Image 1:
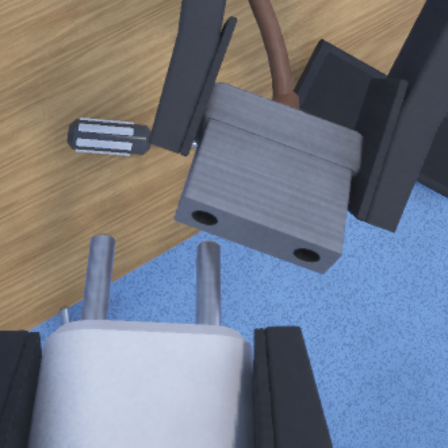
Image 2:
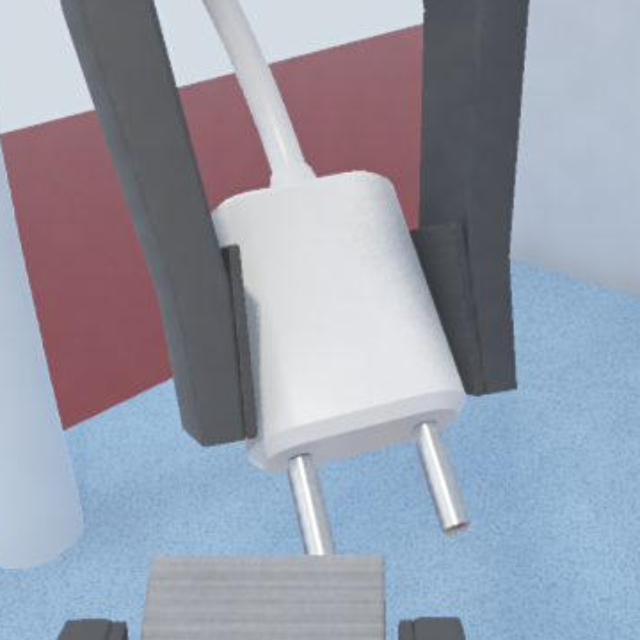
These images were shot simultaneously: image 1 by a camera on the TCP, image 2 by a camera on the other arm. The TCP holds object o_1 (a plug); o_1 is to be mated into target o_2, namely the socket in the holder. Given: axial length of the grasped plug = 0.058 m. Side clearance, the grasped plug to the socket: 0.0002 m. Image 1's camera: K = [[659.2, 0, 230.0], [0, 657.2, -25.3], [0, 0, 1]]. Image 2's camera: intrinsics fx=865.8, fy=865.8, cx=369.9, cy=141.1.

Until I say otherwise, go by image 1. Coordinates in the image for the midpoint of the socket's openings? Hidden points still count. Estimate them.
(255, 236)
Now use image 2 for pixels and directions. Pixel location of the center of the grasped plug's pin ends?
(392, 549)
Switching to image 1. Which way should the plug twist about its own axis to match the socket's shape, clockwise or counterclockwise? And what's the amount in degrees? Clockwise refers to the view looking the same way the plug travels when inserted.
clockwise, 2°
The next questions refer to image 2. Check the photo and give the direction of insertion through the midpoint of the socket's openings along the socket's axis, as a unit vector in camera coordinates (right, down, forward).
[0.01, 0.81, -0.59]
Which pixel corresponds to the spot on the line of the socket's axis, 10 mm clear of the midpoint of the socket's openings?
(275, 481)
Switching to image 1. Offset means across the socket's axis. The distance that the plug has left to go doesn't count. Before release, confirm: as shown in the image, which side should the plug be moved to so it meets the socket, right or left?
Right
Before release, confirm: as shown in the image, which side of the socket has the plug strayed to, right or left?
Left
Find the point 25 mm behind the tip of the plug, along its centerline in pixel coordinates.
(147, 403)
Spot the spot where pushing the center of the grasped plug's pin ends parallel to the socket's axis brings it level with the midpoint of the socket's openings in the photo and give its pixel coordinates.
(162, 225)
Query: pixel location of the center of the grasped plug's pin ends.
(156, 240)
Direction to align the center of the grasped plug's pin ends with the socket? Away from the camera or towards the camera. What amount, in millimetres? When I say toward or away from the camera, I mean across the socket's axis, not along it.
towards, 7 mm
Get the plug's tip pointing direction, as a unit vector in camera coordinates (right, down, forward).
[-0.02, -0.72, 0.69]
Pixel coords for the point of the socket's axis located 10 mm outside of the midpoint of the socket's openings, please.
(242, 293)
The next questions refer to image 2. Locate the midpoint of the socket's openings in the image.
(270, 562)
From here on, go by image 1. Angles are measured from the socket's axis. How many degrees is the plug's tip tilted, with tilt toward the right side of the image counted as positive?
-15°
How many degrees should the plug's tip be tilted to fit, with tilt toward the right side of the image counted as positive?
15°
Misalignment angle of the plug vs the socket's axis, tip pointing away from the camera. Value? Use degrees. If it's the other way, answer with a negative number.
-2
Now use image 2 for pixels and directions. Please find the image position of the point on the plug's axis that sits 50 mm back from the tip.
(309, 241)
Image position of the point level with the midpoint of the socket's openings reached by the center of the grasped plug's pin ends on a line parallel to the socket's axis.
(392, 574)
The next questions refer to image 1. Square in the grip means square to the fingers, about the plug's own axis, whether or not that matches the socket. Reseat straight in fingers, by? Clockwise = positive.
-12°
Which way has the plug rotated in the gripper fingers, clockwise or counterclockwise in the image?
Clockwise
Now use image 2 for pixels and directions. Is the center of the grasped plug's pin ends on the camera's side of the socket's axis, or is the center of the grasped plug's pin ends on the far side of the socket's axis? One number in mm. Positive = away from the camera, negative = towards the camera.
8
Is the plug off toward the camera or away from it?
away
